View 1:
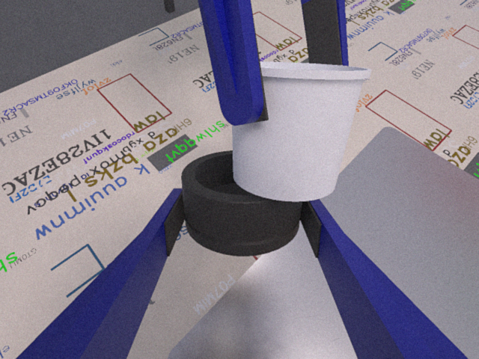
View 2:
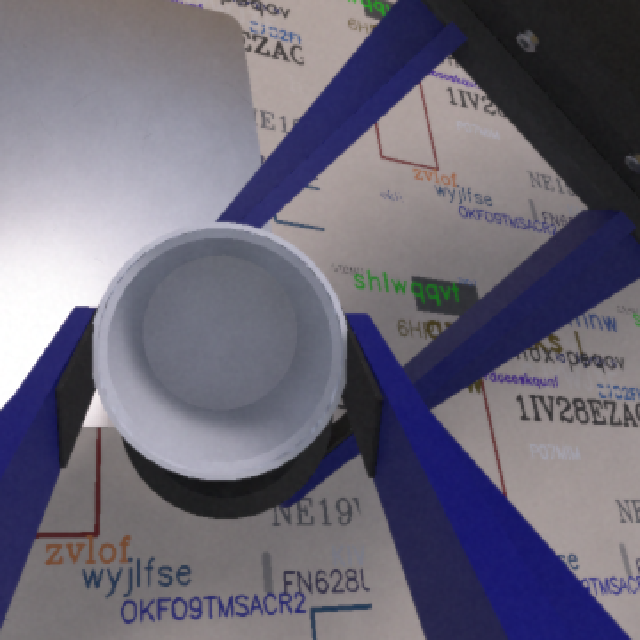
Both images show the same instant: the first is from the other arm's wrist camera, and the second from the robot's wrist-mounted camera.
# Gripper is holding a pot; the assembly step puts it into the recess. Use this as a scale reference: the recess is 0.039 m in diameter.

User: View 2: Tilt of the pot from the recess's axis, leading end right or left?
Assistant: Right
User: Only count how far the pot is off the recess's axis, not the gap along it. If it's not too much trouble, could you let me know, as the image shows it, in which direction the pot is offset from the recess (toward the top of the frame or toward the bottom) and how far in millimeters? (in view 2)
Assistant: Toward the top of the frame, 18.5 mm
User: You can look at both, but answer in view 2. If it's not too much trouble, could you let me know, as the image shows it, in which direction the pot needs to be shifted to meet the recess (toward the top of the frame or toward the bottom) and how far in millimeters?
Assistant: Toward the bottom of the frame, 18.5 mm
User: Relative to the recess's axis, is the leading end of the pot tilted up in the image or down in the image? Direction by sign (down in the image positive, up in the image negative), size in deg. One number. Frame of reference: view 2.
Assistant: -0.1
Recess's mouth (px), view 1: [242, 171]
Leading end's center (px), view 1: [283, 177]
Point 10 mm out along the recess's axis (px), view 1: [243, 147]
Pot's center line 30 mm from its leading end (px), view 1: [292, 92]
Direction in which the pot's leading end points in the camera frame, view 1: [-0.04, 0.91, 0.41]
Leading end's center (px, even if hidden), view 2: [219, 332]
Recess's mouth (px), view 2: [226, 412]
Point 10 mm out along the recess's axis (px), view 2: [229, 421]
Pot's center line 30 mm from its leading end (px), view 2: [219, 346]
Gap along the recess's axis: 2.9 mm
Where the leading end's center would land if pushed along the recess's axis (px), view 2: [219, 331]
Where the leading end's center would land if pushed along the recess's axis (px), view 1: [282, 184]
